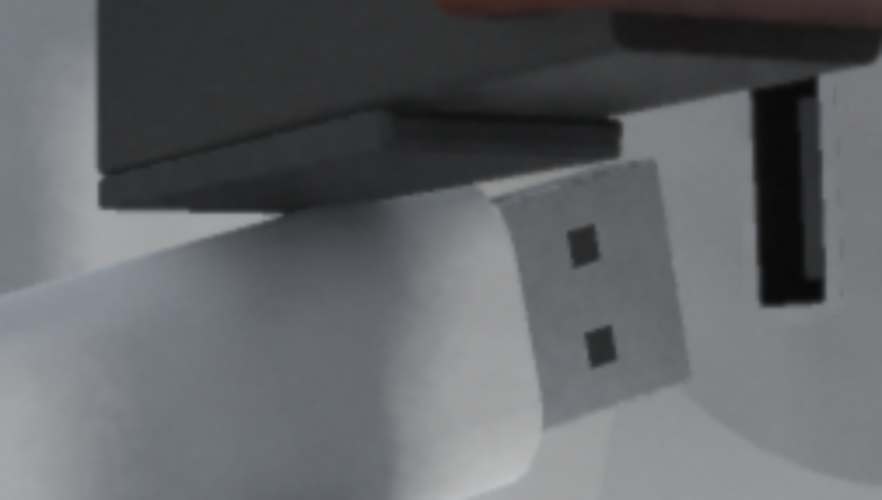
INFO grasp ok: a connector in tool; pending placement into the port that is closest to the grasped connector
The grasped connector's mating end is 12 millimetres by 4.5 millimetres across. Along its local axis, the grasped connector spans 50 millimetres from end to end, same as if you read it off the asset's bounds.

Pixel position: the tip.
(647, 272)
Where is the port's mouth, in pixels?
(788, 191)
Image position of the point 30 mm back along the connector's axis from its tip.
(170, 423)
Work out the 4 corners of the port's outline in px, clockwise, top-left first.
(749, 82), (819, 67), (827, 303), (759, 308)
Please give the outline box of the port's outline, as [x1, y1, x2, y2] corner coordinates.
[749, 67, 827, 308]
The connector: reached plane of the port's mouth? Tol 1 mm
No
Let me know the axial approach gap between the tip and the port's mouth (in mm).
9.9 mm
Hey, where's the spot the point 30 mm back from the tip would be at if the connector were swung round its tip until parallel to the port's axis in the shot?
(153, 338)
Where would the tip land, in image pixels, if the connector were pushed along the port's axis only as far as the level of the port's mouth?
(790, 253)
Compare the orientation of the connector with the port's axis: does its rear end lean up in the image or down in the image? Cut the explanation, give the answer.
Down
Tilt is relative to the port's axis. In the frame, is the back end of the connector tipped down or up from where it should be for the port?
down
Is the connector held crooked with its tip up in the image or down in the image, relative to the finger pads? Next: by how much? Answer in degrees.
Up, 15°
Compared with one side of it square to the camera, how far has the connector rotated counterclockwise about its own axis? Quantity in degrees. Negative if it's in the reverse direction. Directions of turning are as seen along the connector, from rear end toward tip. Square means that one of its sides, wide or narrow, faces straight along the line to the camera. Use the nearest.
-9
